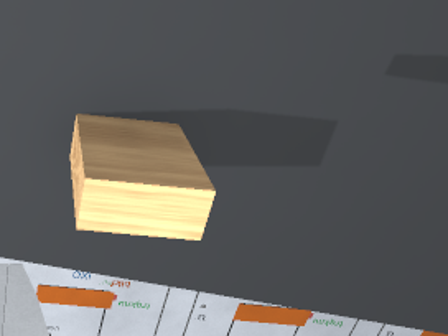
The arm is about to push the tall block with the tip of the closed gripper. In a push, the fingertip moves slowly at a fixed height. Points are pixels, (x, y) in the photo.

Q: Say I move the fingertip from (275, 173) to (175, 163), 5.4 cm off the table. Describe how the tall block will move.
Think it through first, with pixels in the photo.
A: In the photo, it goes mostly left.
The center of mass is at (132, 171). Projected to the push's height, it's at (136, 184).
The push's line passes above the center of mass.
Pushing left, above the center of mass, turns it counterclockwise.
Answer: It slides, and turns counterclockwise by about 10° (seen from above).
